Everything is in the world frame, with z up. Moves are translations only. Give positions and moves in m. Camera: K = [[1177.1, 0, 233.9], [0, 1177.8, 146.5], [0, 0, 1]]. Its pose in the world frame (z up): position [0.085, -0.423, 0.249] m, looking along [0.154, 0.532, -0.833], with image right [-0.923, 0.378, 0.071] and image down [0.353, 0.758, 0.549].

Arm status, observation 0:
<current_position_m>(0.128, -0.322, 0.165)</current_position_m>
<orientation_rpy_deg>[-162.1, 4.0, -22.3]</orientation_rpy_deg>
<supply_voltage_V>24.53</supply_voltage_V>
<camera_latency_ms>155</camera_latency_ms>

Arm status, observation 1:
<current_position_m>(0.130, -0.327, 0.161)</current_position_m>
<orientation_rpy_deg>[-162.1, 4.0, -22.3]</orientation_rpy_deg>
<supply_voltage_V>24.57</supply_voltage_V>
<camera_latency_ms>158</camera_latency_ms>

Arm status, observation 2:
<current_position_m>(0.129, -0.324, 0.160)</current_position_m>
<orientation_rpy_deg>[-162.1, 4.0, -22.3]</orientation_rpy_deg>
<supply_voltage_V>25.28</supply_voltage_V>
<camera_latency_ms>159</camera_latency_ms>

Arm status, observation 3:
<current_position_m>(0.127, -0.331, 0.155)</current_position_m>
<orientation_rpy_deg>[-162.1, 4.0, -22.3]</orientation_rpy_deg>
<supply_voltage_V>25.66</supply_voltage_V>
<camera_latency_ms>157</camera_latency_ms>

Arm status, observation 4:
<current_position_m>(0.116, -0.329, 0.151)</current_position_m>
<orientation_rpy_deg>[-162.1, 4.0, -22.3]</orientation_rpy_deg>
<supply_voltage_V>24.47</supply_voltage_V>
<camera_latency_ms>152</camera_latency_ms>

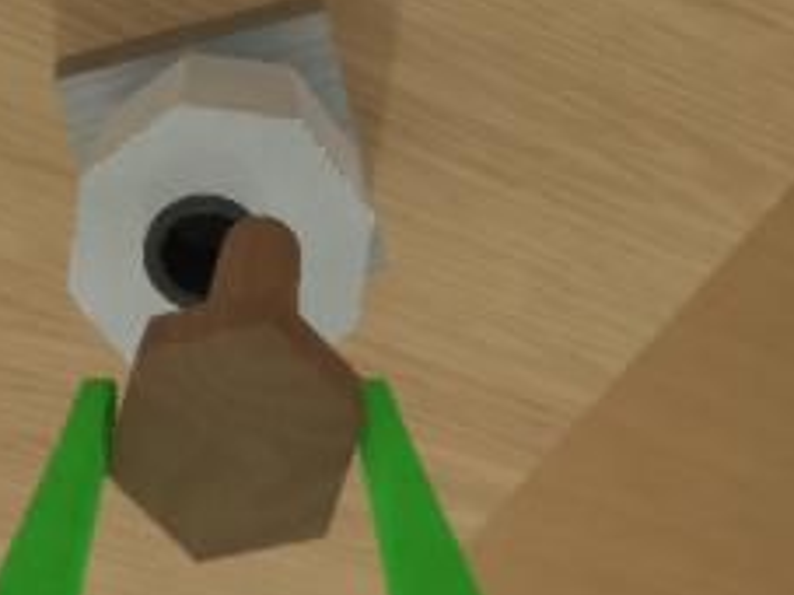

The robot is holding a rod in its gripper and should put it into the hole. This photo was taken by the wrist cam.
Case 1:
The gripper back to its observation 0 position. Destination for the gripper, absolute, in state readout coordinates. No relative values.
(0.128, -0.322, 0.165)
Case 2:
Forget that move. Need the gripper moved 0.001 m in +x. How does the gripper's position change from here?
(0.001, 0.000, 0.000)
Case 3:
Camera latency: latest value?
152 ms
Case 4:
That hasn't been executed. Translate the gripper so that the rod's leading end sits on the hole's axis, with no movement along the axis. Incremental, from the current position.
(0.013, 0.005, 0.002)
